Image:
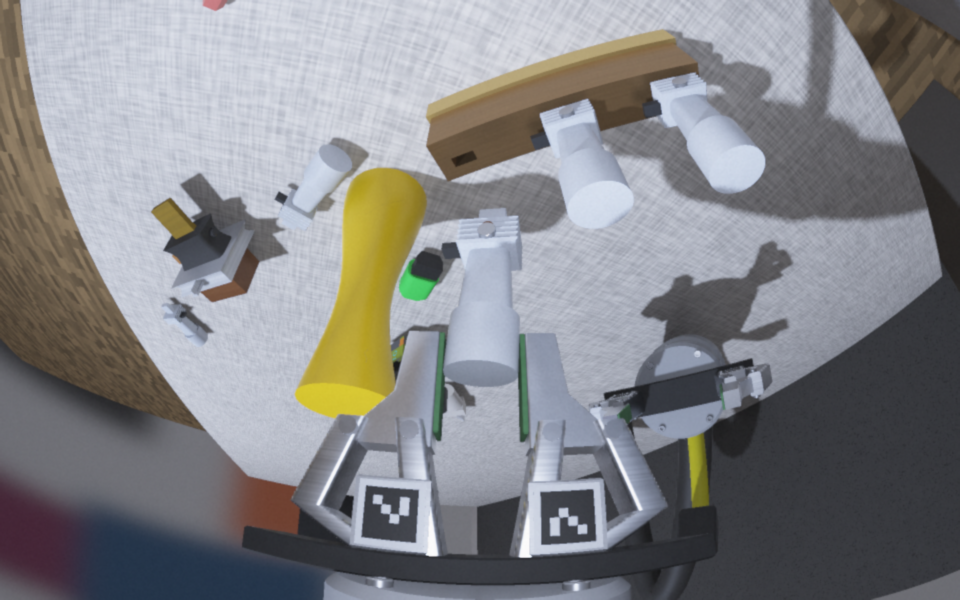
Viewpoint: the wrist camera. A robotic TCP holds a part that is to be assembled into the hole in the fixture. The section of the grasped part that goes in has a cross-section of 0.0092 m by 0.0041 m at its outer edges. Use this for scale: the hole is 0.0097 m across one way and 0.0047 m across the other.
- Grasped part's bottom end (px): (493, 212)
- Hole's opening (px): (464, 158)
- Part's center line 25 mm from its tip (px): (489, 268)
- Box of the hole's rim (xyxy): [450, 150, 477, 167]
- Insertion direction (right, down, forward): [-0.01, -0.81, 0.59]
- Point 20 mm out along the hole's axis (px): (463, 188)
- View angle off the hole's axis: 33 deg
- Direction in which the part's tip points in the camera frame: [0.08, -0.83, 0.56]
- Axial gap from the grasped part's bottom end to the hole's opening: 29.9 mm
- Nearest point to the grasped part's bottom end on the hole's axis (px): (462, 206)
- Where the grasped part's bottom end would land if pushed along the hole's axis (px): (490, 165)
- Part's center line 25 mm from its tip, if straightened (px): (496, 266)
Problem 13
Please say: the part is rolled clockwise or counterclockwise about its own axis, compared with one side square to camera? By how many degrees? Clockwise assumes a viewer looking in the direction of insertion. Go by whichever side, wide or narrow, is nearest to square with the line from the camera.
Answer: 12 deg counterclockwise
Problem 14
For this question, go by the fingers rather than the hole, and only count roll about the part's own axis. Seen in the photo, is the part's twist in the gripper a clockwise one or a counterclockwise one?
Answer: It's a counterclockwise twist.
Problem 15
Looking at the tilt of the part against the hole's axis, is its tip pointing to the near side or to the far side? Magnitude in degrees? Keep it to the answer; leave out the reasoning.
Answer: 2 deg to the near side
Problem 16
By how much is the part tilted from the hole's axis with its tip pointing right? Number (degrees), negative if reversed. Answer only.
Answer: +5
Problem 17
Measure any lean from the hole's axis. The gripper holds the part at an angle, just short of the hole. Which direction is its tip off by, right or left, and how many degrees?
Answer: Right, 5 degrees
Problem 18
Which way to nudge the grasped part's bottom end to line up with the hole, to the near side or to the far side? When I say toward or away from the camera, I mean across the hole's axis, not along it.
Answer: Near side
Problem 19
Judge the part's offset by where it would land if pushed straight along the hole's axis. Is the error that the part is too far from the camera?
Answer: Yes
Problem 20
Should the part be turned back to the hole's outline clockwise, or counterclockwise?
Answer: counterclockwise
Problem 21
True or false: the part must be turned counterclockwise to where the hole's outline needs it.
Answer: True
